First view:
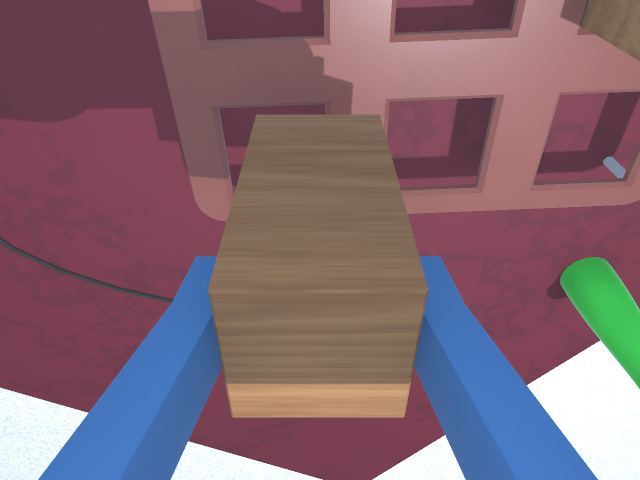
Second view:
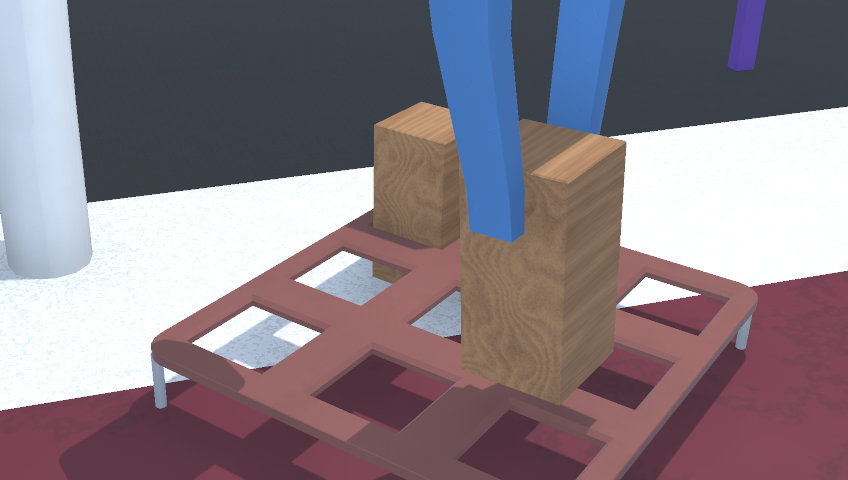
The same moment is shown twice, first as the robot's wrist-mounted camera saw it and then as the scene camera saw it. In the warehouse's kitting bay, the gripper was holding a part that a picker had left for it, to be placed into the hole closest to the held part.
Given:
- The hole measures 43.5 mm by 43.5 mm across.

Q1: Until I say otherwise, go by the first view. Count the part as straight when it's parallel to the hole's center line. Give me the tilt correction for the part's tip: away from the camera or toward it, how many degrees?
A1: Toward the camera, 2.7°

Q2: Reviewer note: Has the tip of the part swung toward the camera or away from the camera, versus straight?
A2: The tip has swung 2.7° away from the camera.

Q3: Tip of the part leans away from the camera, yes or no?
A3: Yes

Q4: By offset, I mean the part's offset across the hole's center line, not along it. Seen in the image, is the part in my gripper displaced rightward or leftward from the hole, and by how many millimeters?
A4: Rightward, 16.8 mm

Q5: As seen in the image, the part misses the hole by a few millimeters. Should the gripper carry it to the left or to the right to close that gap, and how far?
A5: To the left, 16.8 mm

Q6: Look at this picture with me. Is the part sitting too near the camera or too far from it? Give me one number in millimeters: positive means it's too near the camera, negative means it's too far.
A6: +9.9 mm

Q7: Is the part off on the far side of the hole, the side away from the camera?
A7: No

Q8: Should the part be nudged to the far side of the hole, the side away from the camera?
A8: Yes

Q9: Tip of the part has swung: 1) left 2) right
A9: 2

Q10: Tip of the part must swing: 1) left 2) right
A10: 1

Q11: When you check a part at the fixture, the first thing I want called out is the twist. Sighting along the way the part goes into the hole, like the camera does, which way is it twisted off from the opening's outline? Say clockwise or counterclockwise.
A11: clockwise
